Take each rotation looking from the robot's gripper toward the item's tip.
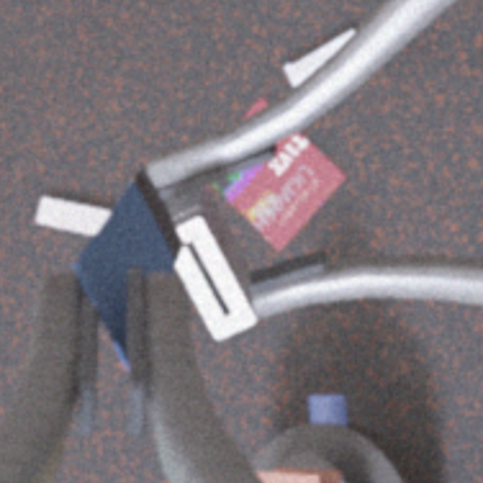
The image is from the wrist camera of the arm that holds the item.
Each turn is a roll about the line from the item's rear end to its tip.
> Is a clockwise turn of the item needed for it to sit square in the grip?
yes

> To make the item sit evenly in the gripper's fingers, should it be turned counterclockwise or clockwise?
clockwise

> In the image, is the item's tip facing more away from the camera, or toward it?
away
